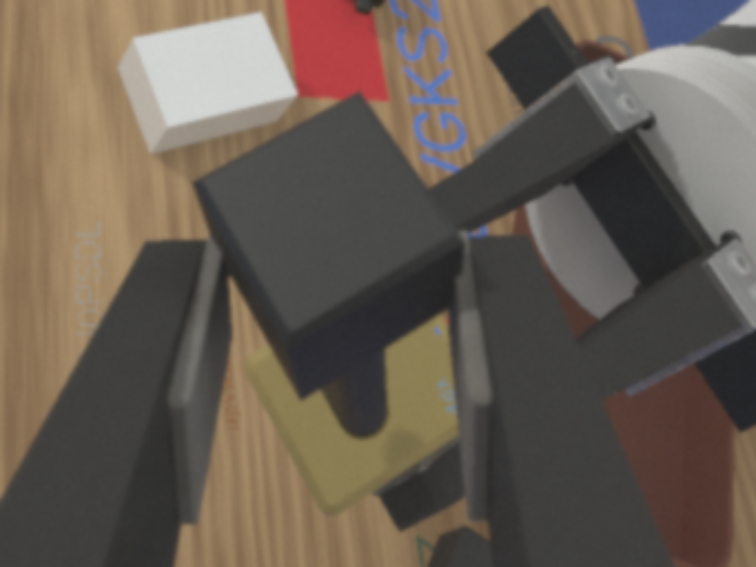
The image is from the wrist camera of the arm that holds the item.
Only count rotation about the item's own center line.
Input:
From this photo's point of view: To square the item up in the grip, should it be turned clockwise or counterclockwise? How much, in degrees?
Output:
31 deg clockwise
